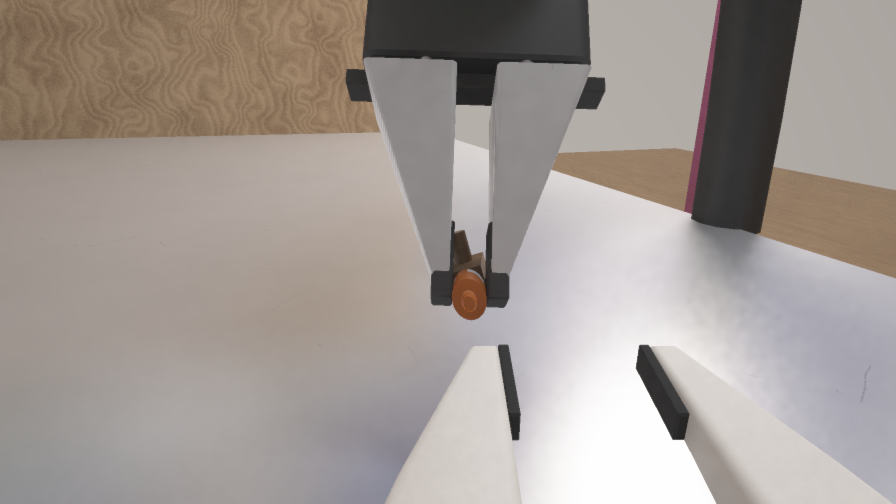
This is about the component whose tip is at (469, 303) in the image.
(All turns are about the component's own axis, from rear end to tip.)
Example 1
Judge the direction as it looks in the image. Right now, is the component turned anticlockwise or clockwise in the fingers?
Anticlockwise
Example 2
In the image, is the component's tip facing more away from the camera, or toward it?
Toward
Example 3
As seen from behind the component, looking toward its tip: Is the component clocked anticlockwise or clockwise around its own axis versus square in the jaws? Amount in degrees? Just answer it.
Clockwise, 18°
